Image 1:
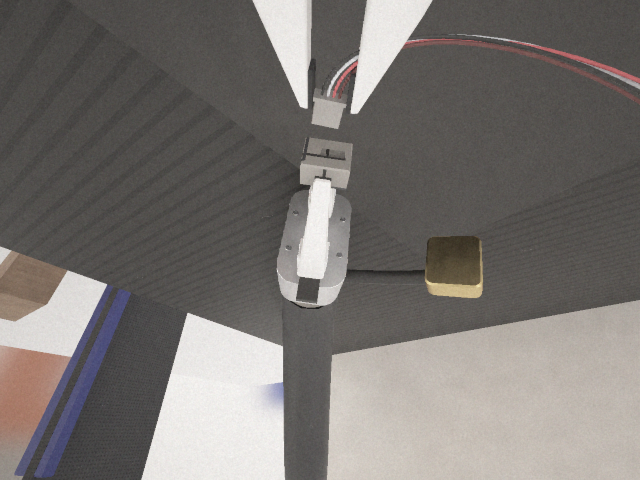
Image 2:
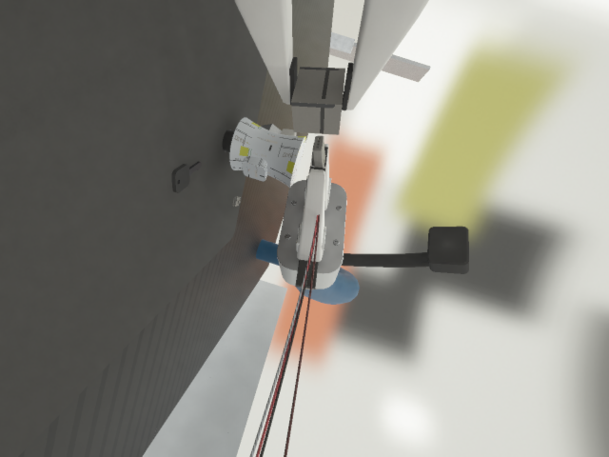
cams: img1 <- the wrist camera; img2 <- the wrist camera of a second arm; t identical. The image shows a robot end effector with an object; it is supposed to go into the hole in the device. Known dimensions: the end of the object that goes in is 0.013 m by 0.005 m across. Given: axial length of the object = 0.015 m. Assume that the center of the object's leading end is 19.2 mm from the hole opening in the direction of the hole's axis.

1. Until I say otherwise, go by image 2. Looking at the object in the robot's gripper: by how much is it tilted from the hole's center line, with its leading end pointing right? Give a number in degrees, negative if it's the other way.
-5

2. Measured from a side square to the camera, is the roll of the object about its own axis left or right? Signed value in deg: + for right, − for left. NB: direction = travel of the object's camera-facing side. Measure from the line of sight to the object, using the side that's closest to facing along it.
-9

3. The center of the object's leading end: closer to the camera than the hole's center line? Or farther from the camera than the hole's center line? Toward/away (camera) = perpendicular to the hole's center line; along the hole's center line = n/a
farther
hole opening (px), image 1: [333, 153]
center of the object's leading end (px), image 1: [325, 122]
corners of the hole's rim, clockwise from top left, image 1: [321, 148], [345, 151], [344, 158], [320, 155]
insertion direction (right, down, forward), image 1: [-0.07, 0.44, 0.89]
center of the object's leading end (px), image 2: [318, 142]
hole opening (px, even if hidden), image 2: [317, 120]
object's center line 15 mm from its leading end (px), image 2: [320, 163]
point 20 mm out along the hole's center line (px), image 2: [316, 151]
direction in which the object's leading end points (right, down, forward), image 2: [-0.11, -0.56, -0.82]
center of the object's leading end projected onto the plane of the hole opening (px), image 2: [319, 112]
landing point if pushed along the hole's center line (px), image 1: [322, 152]

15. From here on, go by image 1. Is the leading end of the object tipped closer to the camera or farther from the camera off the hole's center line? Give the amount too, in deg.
farther, 5 degrees

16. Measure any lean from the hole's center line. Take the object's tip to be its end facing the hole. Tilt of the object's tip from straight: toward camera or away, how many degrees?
Away, 5°
